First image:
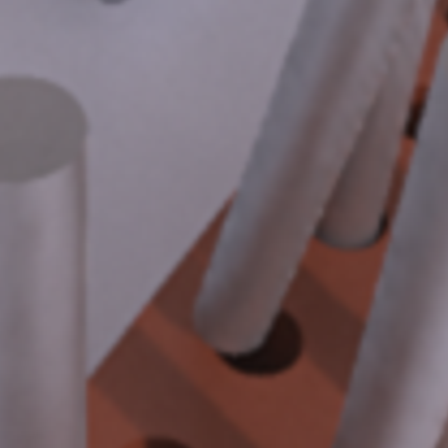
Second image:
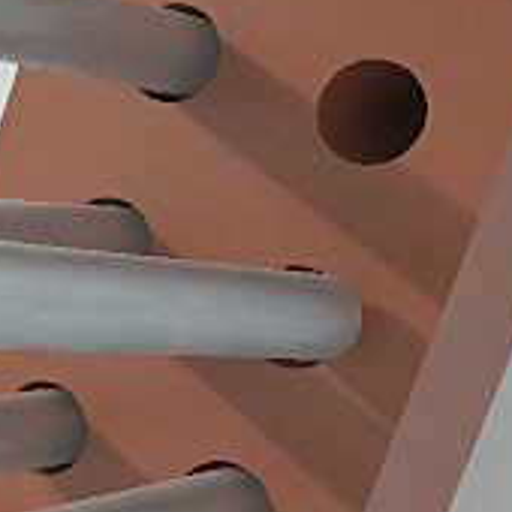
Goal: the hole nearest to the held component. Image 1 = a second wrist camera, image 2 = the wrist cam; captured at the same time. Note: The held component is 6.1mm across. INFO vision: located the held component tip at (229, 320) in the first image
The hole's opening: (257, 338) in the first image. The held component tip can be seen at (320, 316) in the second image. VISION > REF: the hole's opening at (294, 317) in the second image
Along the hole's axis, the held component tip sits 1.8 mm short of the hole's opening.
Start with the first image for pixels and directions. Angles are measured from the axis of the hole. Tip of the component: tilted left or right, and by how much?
Left by 8°
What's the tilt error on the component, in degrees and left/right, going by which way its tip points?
8° left
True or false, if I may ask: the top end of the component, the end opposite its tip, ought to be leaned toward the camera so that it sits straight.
False
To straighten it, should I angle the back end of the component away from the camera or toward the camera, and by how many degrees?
Away from the camera, 3 degrees
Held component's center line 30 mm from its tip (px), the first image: (331, 72)
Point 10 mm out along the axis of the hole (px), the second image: (242, 320)
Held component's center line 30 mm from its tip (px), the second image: (73, 300)
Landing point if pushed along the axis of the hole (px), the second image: (328, 316)
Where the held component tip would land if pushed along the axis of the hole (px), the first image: (228, 333)
